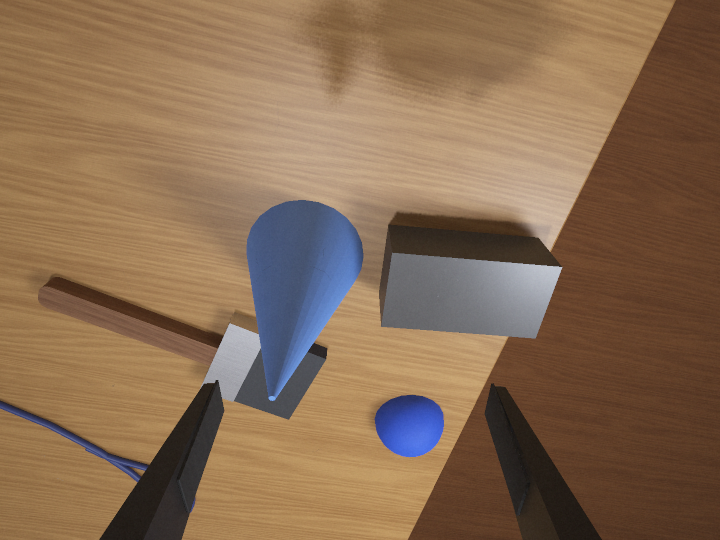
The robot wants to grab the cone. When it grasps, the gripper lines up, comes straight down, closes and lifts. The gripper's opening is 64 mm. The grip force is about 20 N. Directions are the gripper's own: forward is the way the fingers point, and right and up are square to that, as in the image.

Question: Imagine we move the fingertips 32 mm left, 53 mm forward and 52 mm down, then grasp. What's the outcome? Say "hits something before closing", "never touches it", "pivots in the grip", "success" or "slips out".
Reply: success

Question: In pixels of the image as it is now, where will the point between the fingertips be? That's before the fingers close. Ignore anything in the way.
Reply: (276, 389)
